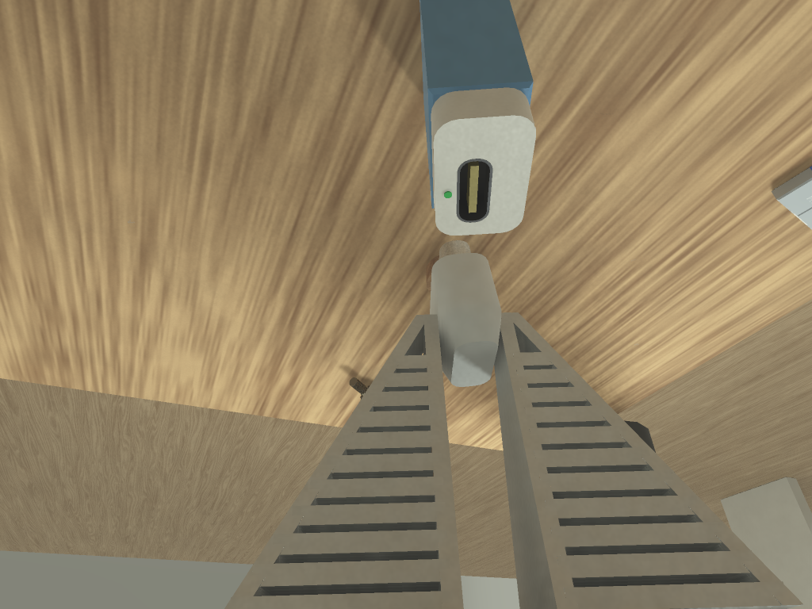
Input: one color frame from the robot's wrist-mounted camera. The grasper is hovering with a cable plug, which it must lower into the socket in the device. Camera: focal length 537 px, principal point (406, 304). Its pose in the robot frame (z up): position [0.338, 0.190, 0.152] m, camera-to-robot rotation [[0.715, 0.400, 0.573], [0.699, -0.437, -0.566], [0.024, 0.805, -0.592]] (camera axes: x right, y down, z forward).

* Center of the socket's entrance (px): (473, 192)
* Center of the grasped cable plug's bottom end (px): (452, 268)
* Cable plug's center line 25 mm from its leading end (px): (472, 362)
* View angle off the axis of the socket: 42.6°
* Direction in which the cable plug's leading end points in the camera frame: [-0.11, -0.80, 0.60]
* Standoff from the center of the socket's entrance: 20.2 mm
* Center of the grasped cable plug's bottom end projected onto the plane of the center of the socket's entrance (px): (446, 206)

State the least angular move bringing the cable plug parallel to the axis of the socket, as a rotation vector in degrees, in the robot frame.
[4, -3, 0]

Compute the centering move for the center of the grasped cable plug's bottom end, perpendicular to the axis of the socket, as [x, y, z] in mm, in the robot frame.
[1.5, 7.6, 0.0]

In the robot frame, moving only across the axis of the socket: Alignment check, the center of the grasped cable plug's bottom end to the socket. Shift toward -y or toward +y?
+y

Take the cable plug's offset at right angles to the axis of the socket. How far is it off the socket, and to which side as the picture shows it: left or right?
7.1 mm to the left

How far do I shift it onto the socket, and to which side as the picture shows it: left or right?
7.1 mm to the right

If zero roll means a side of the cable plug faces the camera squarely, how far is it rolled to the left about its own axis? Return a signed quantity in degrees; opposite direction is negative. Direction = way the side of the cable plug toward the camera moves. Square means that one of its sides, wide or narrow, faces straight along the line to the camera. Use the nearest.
-11.2

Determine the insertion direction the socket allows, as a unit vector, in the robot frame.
[0.00, 0.00, -1.00]

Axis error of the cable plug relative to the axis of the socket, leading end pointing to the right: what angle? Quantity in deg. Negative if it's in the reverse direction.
-5.0

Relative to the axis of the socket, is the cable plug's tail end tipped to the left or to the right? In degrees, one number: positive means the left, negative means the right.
-5.0

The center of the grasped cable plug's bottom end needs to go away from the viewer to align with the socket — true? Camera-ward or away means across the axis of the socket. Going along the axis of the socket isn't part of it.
No

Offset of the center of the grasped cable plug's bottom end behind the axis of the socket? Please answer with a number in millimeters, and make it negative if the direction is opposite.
3.2
